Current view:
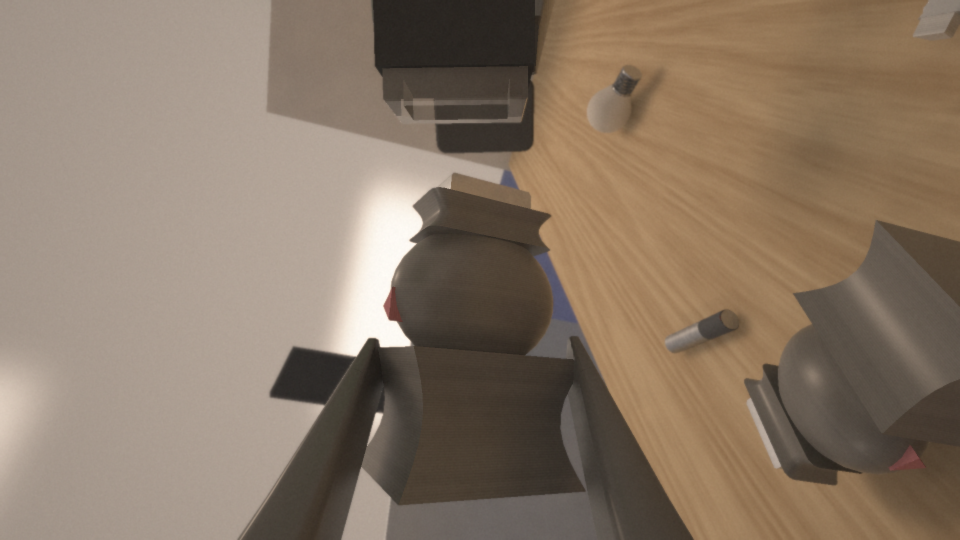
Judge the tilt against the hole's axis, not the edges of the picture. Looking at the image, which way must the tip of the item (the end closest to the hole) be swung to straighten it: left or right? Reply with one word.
left

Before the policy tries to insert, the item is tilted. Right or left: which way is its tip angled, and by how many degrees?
Right, 4 degrees

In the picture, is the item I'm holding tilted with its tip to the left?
No

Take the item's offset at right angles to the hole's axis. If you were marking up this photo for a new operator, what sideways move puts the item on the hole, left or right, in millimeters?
Left, 6.7 mm

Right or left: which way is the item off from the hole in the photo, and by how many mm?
Right, 6.7 mm

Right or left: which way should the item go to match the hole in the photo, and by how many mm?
Left, 6.7 mm

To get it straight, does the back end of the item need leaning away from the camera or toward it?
Away from the camera

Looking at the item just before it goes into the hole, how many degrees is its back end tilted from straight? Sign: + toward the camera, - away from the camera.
+16°

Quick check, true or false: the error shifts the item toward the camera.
False

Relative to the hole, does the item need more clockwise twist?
No.

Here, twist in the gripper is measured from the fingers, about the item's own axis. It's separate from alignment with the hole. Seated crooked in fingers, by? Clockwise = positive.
+28°

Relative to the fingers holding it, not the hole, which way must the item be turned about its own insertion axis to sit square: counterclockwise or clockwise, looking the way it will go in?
Counterclockwise

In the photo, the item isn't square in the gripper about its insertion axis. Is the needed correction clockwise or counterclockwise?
Counterclockwise
